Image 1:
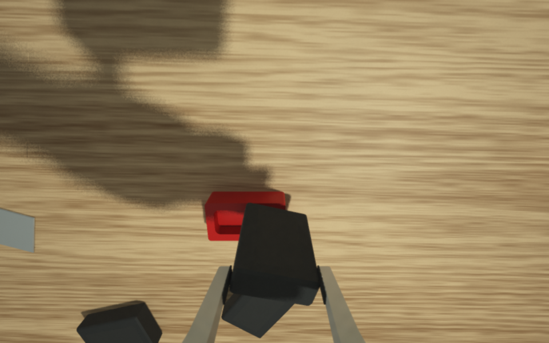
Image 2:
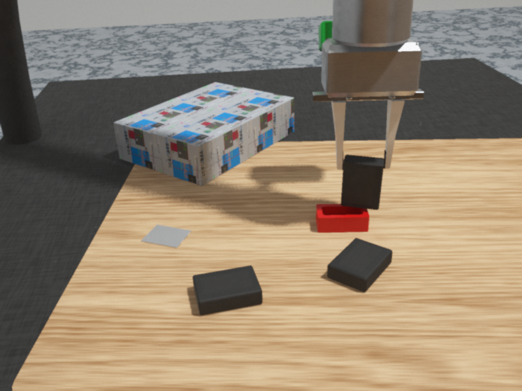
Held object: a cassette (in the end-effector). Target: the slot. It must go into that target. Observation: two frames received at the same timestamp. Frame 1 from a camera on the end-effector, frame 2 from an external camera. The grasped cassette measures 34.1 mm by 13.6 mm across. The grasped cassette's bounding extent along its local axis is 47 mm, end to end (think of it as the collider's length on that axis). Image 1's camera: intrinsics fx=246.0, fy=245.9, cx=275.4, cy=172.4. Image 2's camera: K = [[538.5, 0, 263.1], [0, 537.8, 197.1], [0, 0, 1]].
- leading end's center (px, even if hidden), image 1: [274, 217]
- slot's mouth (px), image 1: [245, 222]
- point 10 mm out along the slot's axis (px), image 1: [243, 232]
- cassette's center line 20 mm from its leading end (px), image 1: [274, 241]
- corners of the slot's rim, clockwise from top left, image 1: [213, 210], [277, 210], [277, 234], [215, 234]
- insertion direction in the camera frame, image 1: [0.00, -0.34, 0.94]
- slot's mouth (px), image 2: [342, 210]
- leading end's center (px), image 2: [360, 204]
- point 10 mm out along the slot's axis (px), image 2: [342, 200]
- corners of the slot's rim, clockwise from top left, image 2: [321, 206], [361, 205], [363, 214], [322, 215]
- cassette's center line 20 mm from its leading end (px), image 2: [361, 185]
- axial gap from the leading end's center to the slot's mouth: 3 mm
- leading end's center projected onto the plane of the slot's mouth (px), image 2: [359, 207]
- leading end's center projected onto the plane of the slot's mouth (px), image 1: [274, 214]
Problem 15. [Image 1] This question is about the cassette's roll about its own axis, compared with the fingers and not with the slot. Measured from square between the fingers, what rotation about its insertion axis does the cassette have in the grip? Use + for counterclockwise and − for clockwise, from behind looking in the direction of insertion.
-14°
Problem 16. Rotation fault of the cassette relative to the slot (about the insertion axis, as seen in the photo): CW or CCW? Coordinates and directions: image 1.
CW
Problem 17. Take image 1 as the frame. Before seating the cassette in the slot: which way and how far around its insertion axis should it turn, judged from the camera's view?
counterclockwise 14°
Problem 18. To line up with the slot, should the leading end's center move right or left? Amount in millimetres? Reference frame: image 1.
16 mm left
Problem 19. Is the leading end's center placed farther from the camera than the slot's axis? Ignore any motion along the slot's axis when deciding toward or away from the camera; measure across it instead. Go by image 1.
no
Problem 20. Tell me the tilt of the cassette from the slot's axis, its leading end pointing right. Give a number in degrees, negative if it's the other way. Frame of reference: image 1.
-1
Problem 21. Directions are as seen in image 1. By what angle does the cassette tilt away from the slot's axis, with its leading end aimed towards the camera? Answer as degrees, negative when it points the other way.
+5
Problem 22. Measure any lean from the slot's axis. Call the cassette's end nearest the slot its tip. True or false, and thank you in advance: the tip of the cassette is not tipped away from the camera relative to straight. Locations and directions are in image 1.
True
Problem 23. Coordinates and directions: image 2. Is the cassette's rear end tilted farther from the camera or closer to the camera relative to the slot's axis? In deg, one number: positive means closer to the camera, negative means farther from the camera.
+5
